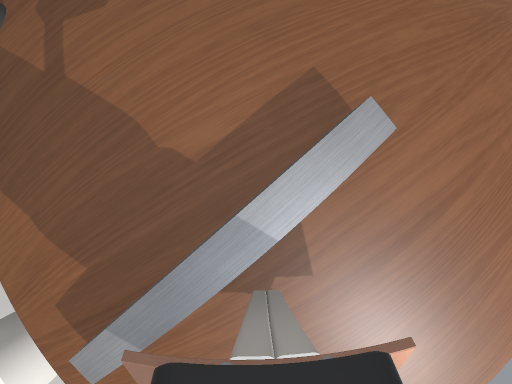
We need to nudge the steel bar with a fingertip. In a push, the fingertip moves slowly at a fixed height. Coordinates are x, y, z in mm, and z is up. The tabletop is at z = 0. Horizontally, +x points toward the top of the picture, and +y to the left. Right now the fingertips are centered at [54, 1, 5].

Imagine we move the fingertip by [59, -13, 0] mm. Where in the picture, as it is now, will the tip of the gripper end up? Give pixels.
[293, 177]

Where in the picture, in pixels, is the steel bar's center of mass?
[210, 263]

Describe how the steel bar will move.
It slides, and turns counterclockwise by about 10° (seen from above).

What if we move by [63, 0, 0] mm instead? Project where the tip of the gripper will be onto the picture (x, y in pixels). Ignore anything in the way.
[266, 168]

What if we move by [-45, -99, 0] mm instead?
[415, 341]

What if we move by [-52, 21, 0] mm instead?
[228, 374]
